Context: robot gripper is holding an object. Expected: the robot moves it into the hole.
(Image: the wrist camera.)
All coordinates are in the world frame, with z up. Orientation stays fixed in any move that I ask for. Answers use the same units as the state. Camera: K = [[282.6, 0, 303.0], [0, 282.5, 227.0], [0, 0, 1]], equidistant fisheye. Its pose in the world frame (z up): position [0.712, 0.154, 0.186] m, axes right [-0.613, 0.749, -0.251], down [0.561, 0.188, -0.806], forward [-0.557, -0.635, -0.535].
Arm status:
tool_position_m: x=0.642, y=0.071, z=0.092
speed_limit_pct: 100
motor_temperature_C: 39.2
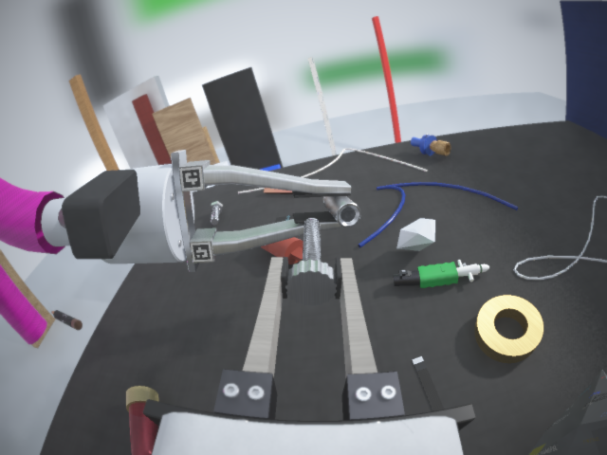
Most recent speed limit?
100%
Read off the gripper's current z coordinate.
0.092
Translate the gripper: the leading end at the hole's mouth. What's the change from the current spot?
x=-0.023, y=0.013, z=-0.006
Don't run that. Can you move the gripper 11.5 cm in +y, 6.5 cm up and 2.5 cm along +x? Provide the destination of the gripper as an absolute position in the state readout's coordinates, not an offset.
x=0.667, y=0.186, z=0.157
